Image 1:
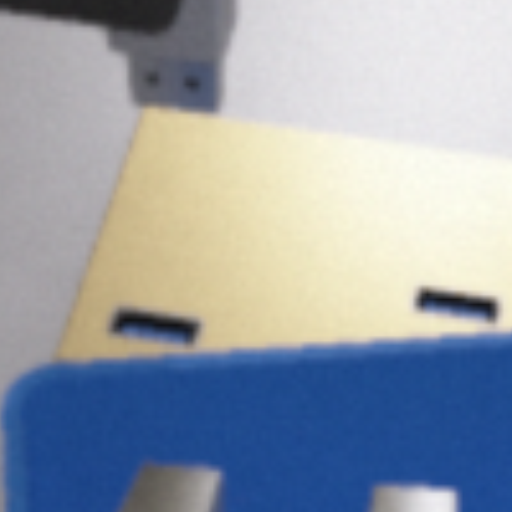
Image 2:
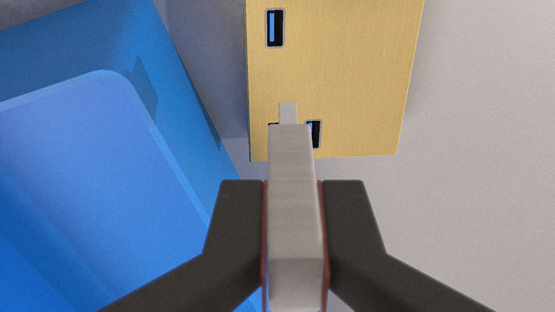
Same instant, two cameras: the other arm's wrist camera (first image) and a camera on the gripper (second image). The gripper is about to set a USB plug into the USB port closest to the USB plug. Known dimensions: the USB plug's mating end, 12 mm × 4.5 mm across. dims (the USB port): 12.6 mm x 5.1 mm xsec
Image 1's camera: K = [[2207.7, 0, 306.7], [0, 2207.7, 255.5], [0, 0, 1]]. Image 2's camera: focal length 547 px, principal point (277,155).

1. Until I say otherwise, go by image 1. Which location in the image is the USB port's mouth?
(155,326)
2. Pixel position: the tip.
(178,100)
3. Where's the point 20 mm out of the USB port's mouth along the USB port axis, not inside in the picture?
(153,230)
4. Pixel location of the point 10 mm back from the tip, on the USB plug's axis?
(174,45)
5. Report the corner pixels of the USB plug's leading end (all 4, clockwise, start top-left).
(138,82), (226,93), (219,117), (130,106)
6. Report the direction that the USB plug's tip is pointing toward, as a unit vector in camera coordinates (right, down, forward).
[0.01, 0.65, 0.76]
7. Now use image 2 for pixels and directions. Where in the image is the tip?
(287,121)
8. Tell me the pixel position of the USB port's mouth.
(275,28)
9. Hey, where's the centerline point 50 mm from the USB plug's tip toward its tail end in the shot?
(294,271)
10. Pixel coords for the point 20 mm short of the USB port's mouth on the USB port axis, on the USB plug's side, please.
(280,59)
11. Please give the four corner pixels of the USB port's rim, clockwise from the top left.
(266,10), (283,9), (282,46), (267,46)
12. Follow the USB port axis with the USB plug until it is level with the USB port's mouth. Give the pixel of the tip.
(273,39)
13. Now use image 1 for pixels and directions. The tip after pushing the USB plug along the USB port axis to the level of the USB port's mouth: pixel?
(180,333)
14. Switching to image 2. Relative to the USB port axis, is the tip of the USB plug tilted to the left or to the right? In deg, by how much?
right, 4°
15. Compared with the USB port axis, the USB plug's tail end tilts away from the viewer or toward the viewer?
toward
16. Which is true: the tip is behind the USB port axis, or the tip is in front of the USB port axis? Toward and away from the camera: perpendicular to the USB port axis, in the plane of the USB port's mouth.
behind
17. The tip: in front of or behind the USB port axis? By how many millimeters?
behind, 3.7 mm
